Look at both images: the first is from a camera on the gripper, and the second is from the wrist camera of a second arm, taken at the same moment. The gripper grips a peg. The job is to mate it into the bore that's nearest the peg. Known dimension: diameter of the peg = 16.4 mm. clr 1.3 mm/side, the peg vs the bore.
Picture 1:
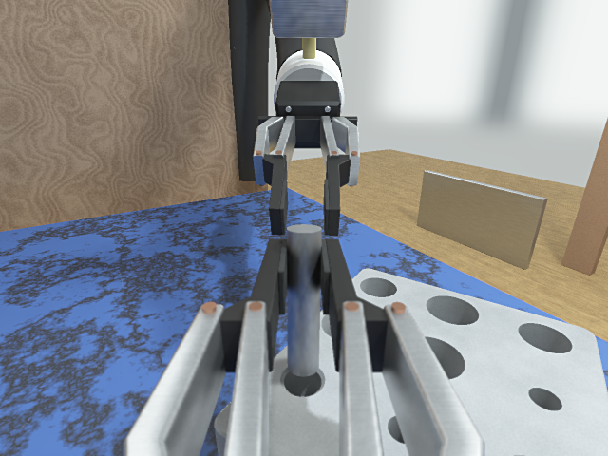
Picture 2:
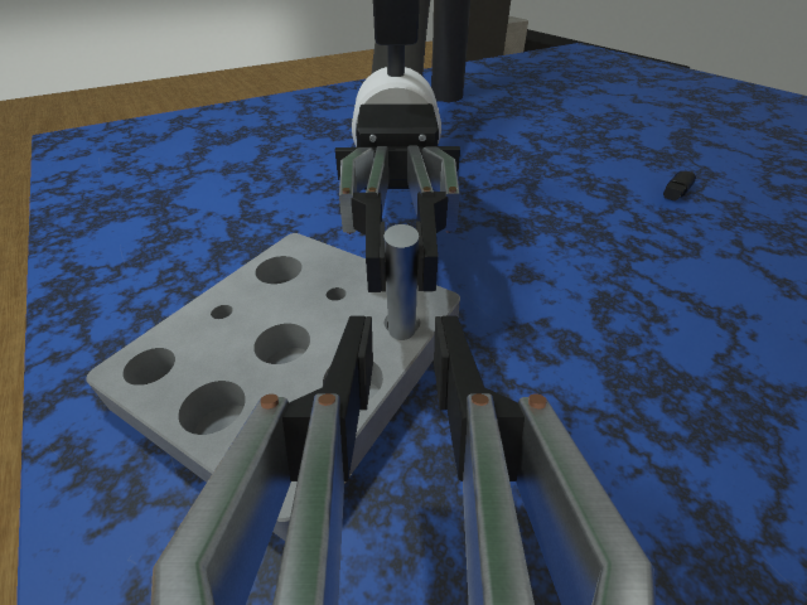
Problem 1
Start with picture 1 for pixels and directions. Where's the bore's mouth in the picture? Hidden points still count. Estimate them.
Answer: (302, 378)

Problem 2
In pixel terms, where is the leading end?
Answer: (303, 366)

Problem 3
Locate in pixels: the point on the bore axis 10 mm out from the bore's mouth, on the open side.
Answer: (302, 363)

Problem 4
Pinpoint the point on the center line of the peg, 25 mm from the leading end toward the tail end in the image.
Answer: (303, 322)

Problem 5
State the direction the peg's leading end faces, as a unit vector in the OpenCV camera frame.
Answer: [-0.01, 0.97, 0.24]

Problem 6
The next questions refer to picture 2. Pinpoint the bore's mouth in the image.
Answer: (402, 322)

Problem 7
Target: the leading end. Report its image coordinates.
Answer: (401, 329)

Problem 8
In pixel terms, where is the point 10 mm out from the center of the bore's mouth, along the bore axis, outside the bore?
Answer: (402, 310)

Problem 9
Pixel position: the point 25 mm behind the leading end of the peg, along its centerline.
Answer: (401, 302)

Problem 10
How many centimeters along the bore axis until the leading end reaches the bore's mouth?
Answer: 0.1 cm

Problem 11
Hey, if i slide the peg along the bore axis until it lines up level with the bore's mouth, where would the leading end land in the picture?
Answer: (401, 330)

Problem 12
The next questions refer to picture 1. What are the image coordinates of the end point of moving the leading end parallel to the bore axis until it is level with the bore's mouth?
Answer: (303, 368)

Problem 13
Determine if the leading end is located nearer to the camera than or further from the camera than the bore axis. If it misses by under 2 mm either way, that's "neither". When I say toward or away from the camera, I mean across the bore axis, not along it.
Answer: further

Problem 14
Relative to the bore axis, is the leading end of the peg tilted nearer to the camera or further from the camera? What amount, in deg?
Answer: 8° nearer

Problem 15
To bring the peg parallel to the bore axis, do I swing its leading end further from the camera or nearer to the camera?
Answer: further

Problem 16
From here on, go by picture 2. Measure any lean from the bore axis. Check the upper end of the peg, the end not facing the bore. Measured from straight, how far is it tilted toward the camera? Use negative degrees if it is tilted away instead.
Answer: 8°

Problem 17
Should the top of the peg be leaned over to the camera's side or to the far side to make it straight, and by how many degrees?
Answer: To the far side, 8 degrees.
